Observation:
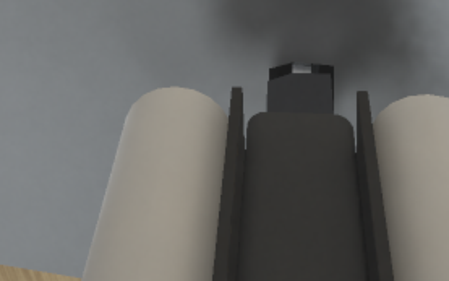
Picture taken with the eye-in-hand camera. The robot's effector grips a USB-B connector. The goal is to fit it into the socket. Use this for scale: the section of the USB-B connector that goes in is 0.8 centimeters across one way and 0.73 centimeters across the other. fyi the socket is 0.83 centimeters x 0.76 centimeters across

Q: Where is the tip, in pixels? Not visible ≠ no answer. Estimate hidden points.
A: (299, 101)
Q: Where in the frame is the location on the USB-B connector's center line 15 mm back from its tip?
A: (300, 189)
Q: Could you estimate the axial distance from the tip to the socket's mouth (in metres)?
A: 0.002
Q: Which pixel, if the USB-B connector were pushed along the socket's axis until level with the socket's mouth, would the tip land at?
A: (300, 93)
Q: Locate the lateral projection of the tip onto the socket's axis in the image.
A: (299, 101)
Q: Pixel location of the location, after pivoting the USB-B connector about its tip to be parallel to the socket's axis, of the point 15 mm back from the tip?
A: (282, 187)
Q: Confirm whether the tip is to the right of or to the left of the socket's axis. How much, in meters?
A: 0.000 m
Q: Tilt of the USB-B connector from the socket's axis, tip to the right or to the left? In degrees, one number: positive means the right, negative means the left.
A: -7
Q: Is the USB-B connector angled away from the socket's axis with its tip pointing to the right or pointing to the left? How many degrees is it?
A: 7° left
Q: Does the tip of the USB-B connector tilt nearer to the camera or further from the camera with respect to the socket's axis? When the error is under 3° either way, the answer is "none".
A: none
